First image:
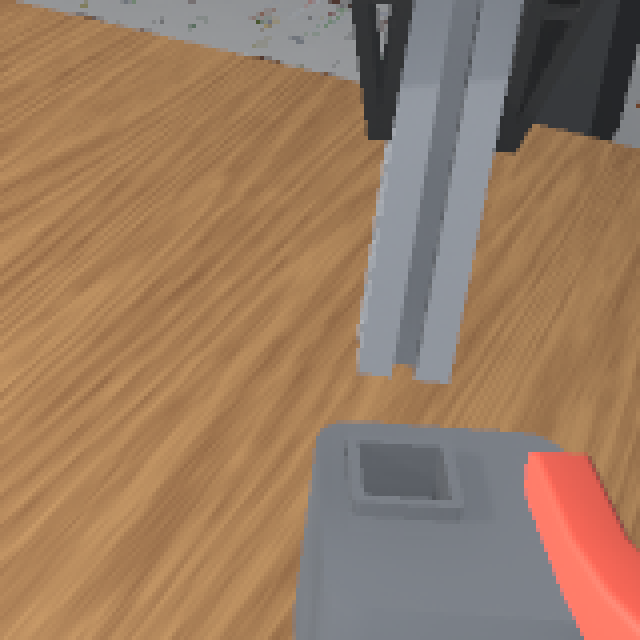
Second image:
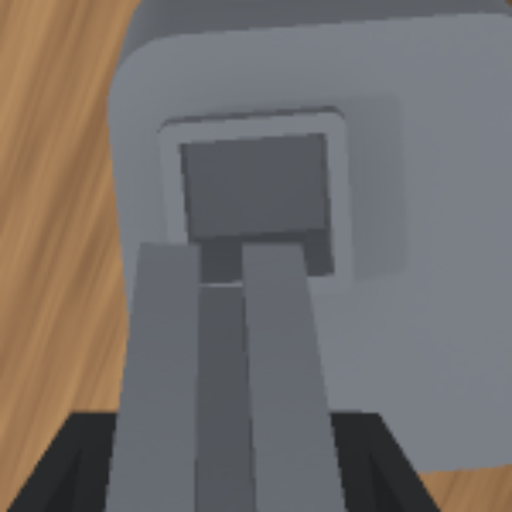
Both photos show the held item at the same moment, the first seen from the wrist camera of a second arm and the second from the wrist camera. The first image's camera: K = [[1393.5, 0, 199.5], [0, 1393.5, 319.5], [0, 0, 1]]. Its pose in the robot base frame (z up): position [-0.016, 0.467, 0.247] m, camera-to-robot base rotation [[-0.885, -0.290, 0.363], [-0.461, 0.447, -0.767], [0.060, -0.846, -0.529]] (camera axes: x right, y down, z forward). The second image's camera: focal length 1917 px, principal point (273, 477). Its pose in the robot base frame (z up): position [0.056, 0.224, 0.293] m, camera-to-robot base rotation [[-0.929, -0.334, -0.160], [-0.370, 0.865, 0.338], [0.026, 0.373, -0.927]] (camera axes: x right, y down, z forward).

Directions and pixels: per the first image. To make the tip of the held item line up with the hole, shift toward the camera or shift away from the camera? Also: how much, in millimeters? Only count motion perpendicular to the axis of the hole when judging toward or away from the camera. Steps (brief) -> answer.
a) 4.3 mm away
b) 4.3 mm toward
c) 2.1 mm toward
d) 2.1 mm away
The first image: leading end at (402, 353), hole at (403, 470)
The second image: leading end at (220, 321), hole at (258, 210)
Let g be the gap along the axis, d the offset away from the first image's camera, and s the offset to the right in the first image
s ≈ -3.6 mm
In the first image it looks 19.1 mm out along the axis: 0.8 g + 0.6 d + 0.01 s = 19.1
In the second image it looks 10.0 mm out along the axis: 0.24 g - 0.95 d + 0.18 s = 10.0
Solving: g = 27.2 mm, d = -4.3 mm
Final answer: a
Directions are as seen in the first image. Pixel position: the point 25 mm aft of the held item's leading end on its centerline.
(424, 222)
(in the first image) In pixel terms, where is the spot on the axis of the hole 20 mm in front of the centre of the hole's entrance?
(419, 378)
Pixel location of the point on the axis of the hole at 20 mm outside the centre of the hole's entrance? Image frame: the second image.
(261, 260)
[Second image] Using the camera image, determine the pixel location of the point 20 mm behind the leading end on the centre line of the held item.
(221, 392)
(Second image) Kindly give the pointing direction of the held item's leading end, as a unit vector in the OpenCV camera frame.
[-0.03, -0.38, 0.93]
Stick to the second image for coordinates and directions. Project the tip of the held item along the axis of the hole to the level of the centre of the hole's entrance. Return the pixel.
(220, 245)
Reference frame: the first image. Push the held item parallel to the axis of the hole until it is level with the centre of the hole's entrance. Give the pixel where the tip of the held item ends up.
(381, 480)
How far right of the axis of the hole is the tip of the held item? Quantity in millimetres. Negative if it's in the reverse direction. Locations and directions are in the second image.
-4.0
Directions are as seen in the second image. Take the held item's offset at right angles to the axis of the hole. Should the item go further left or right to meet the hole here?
right
